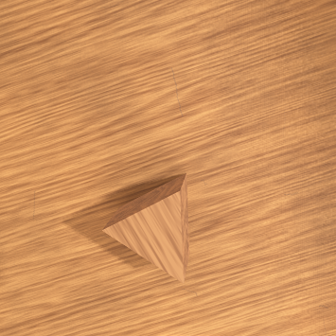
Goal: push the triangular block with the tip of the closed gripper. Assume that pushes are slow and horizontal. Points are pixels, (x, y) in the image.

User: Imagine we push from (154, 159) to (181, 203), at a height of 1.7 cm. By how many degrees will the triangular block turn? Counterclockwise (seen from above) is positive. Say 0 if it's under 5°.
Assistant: -39
